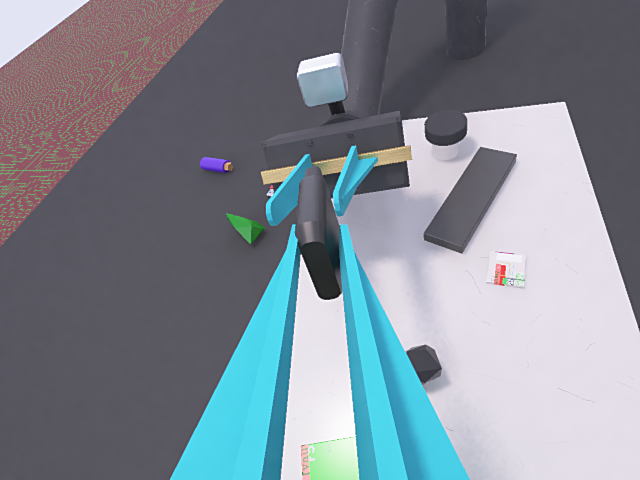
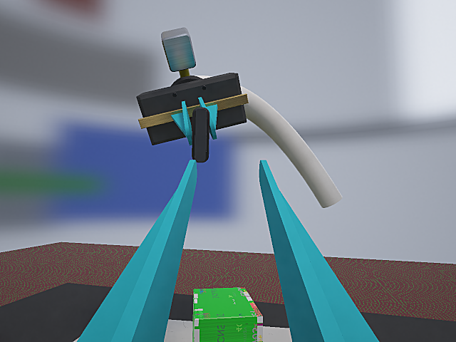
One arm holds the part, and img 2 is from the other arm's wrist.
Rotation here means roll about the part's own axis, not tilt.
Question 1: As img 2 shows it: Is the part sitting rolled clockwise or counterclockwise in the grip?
Clockwise

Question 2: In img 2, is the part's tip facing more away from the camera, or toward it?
Toward

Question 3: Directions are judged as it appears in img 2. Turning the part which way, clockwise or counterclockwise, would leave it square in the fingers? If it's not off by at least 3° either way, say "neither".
Counterclockwise
